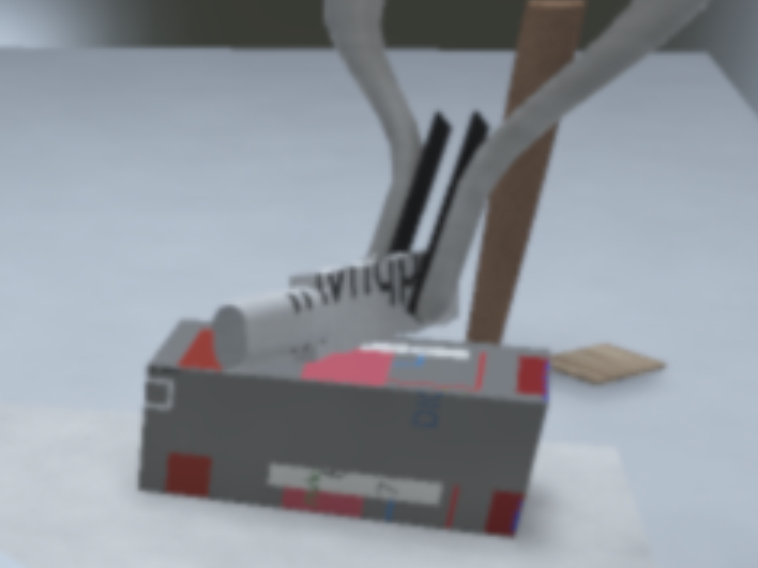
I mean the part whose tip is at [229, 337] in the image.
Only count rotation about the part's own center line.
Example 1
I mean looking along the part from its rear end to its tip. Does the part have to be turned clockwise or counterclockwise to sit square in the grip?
Counterclockwise
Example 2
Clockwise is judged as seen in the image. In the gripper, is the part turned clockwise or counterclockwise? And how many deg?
Counterclockwise, 10°
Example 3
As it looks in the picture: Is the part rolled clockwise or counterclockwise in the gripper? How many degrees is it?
Counterclockwise, 10°
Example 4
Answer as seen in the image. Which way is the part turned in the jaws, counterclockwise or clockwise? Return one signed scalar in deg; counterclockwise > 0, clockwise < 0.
10
